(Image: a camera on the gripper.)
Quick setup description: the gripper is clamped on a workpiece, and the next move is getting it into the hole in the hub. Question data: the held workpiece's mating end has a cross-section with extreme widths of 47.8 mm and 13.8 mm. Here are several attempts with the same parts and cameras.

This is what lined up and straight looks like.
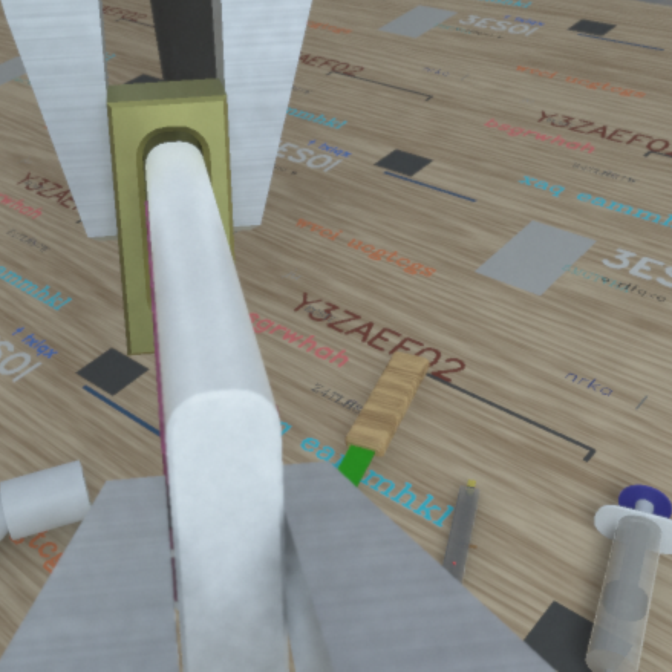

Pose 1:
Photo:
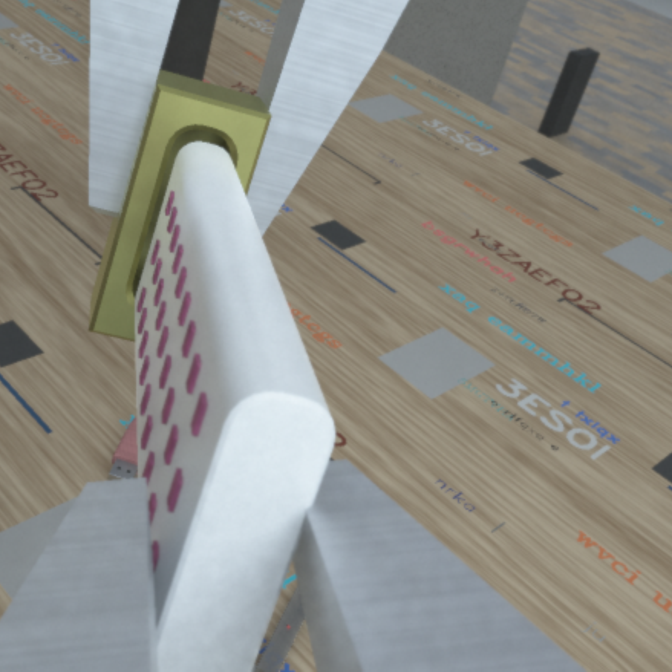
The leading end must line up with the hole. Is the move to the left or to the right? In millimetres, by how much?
0 mm

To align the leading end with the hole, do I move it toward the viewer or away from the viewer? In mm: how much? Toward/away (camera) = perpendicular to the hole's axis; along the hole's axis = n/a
0 mm

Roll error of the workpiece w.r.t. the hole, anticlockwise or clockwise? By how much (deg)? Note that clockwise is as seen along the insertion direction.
0°

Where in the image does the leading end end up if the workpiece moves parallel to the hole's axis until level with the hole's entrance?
(180, 225)

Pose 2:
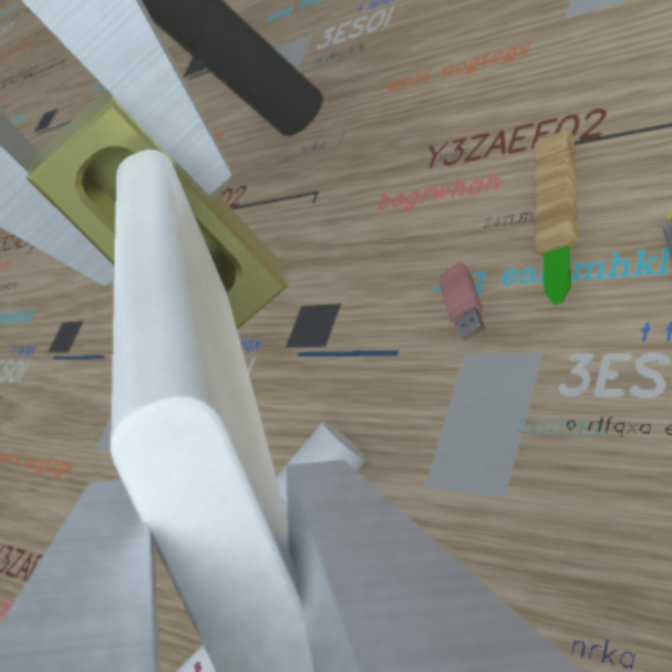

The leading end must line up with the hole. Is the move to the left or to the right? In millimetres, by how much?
3 mm left

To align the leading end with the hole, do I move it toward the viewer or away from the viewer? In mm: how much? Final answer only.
0 mm

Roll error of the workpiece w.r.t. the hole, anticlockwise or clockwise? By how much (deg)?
20° clockwise

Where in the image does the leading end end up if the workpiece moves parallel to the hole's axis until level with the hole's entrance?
(172, 229)

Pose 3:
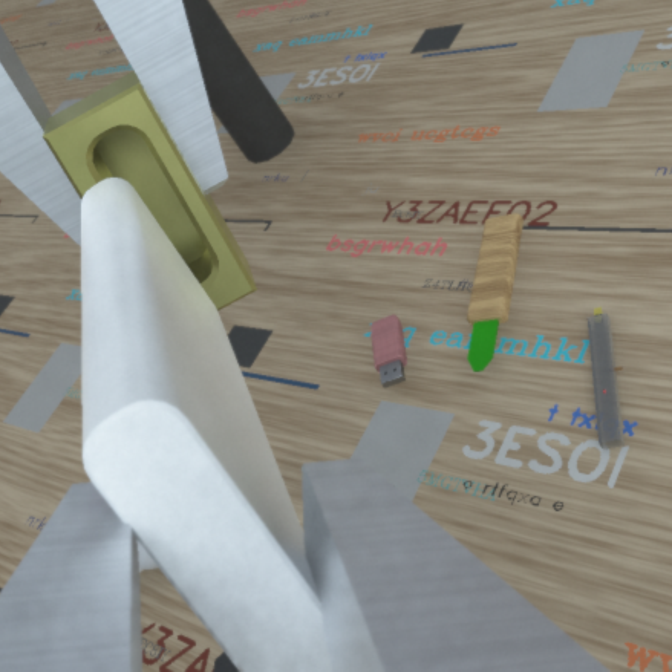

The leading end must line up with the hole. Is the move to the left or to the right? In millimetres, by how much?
2 mm right

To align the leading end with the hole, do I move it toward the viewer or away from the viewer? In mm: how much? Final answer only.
4 mm toward

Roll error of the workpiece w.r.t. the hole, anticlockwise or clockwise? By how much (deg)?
4° anticlockwise

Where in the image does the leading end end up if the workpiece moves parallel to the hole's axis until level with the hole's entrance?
(149, 227)

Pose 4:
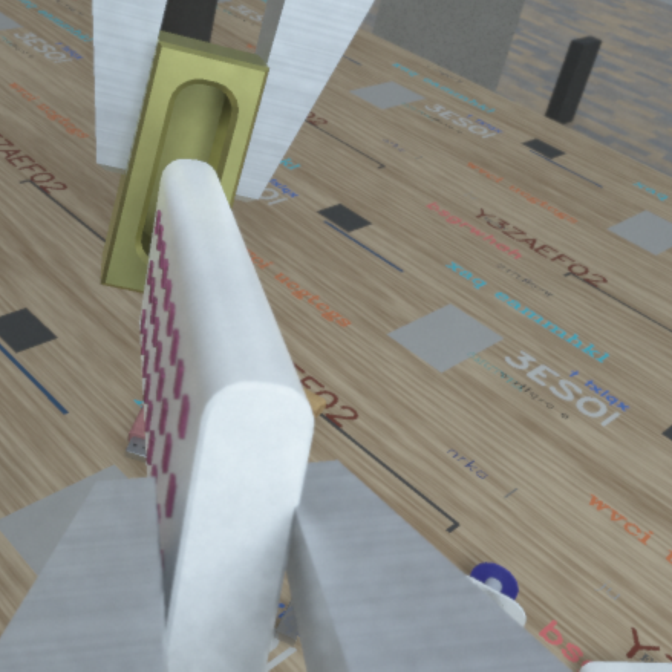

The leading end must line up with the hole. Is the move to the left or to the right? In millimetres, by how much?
6 mm right

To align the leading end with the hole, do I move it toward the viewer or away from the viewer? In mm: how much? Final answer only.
13 mm toward

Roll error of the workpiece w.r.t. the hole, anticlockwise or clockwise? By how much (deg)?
5° anticlockwise

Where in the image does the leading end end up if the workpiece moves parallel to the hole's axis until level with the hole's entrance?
(174, 228)

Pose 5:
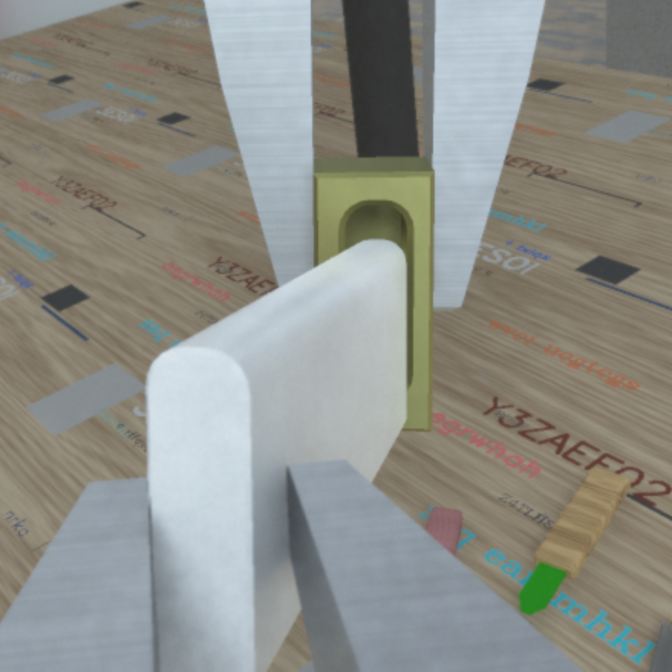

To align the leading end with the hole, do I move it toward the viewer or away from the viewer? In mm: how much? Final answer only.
7 mm toward

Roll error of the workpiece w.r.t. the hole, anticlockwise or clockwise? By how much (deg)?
1° anticlockwise

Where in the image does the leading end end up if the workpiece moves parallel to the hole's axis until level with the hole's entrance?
(377, 330)

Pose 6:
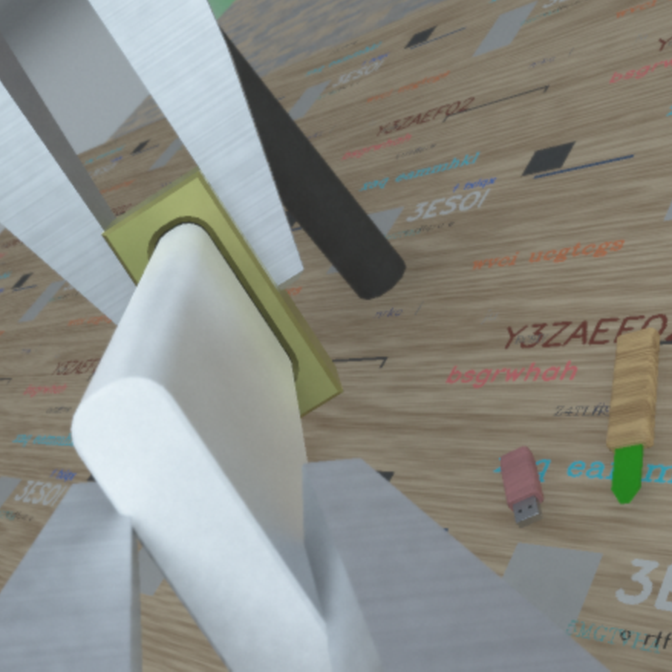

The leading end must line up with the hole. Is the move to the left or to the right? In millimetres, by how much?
0 mm

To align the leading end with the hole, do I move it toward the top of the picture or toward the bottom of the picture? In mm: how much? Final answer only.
0 mm

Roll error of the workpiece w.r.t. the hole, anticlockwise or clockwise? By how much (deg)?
0°

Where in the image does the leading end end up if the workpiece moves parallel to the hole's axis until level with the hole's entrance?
(224, 309)

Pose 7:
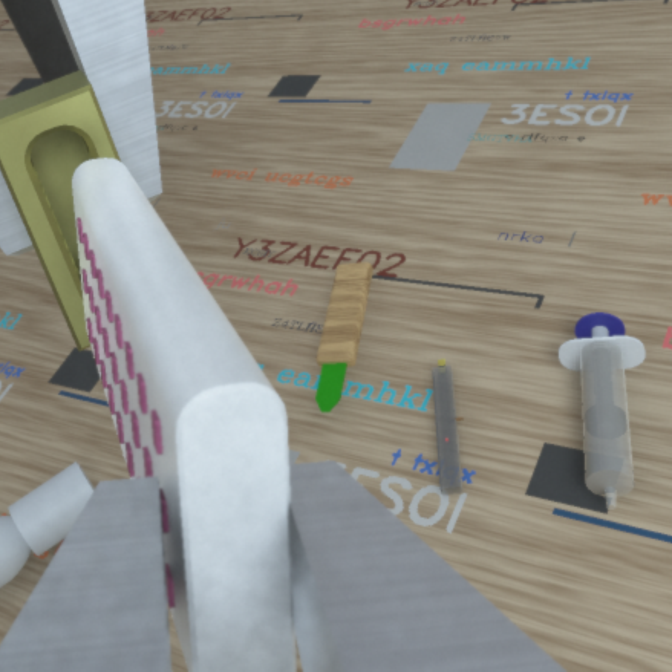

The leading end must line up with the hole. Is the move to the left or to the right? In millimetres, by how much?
1 mm left

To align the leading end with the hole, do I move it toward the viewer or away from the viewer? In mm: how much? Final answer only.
3 mm toward

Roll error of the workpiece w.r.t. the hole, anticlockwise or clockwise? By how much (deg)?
16° clockwise

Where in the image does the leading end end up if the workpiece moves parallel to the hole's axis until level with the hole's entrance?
(96, 228)
